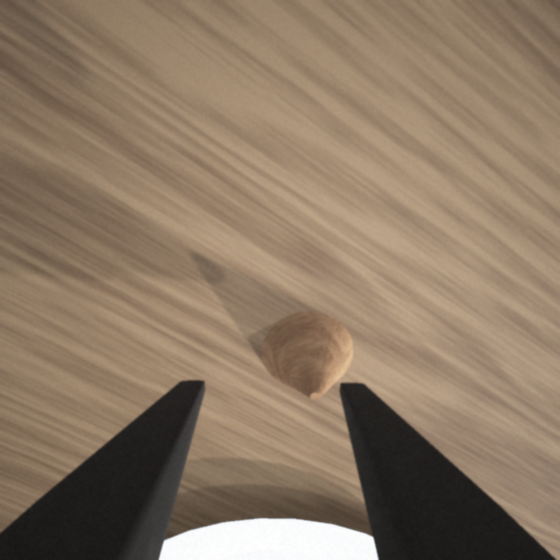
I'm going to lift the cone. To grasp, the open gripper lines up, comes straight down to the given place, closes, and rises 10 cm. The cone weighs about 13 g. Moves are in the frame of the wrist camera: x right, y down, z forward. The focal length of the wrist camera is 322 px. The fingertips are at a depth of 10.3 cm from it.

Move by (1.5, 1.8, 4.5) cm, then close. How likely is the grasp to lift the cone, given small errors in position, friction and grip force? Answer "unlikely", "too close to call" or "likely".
unlikely

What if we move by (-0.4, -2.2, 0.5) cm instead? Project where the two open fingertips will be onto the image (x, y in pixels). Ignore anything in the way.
(196, 313) and (325, 315)

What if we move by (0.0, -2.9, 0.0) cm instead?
(205, 295) and (339, 297)

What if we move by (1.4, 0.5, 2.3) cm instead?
(254, 378) and (364, 380)

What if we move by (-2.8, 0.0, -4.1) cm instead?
(11, 455) and (236, 457)
